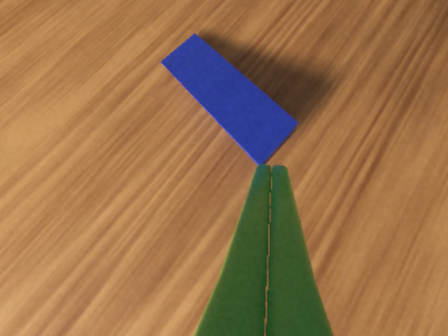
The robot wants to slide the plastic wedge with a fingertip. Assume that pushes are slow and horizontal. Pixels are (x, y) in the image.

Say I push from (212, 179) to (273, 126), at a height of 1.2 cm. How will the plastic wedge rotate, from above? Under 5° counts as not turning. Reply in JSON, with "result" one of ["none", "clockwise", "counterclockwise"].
{"result": "counterclockwise"}
